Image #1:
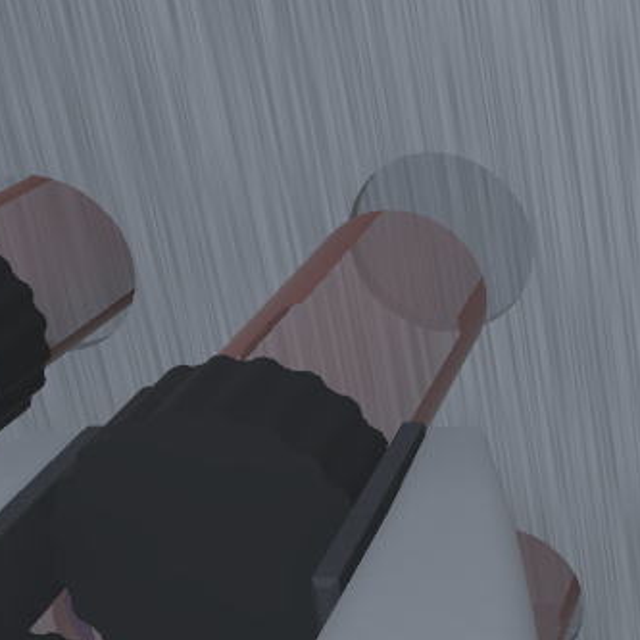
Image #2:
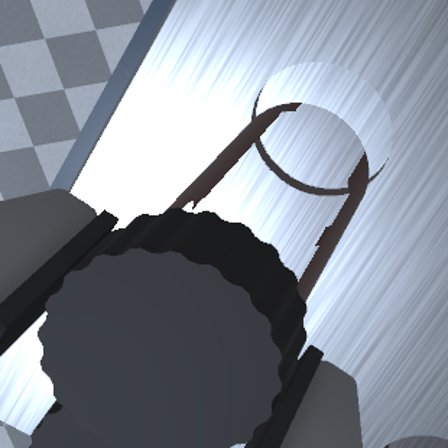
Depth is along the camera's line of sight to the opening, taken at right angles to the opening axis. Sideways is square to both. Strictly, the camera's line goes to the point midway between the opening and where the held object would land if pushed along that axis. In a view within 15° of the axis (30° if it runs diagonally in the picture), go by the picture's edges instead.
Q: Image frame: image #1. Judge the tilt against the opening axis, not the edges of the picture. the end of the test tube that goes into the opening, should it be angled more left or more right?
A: right
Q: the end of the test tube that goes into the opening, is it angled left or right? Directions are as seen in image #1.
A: left
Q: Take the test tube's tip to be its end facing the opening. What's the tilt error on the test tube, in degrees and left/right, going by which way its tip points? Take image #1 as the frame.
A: 2° left
